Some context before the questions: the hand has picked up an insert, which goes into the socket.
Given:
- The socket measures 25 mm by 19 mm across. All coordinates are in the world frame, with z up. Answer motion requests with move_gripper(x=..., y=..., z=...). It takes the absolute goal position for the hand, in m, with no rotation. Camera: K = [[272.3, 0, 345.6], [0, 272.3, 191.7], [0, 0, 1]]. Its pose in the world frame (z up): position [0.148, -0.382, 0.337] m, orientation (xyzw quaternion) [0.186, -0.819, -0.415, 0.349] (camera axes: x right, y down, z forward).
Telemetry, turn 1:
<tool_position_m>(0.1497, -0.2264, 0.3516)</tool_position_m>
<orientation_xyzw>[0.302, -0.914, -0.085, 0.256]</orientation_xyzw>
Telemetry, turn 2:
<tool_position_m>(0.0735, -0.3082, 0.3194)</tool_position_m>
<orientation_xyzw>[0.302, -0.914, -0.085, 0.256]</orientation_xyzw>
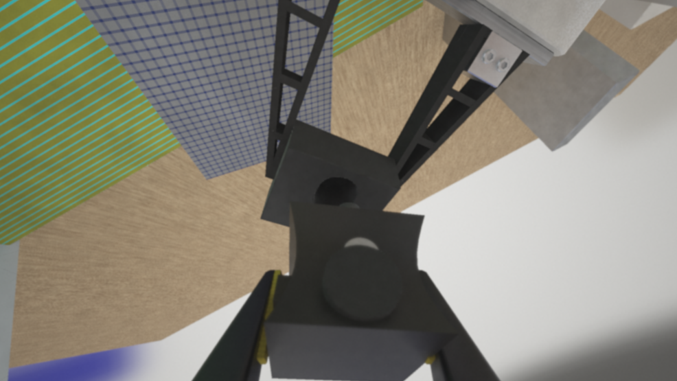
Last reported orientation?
[0.302, -0.914, -0.085, 0.256]

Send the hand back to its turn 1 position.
move_gripper(x=0.1497, y=-0.2264, z=0.3516)

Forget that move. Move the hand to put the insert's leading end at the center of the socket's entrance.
move_gripper(x=0.0730, y=-0.3052, z=0.3081)
